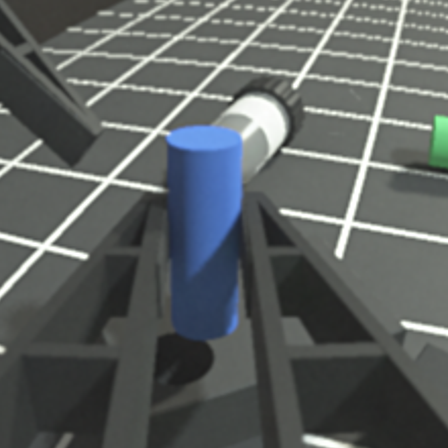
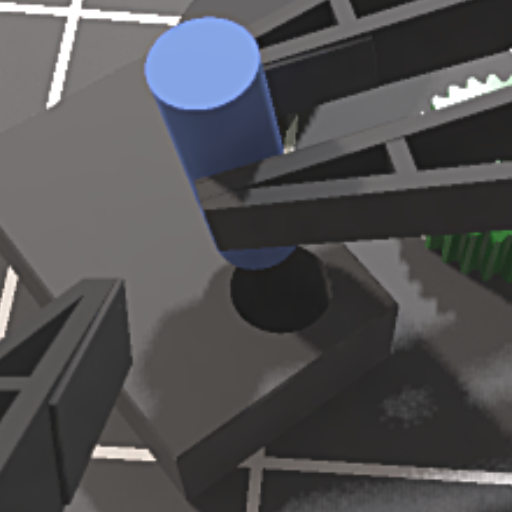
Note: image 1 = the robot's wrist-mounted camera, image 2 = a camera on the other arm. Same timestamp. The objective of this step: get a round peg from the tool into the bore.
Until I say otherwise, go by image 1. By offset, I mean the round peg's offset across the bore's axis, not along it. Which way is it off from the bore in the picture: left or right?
Right
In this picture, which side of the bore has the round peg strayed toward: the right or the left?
It has strayed toward the right.
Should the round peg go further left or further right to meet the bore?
left
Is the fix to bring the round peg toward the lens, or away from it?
Toward the lens, 2.0 mm.
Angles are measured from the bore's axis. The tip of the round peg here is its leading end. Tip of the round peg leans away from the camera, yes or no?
No
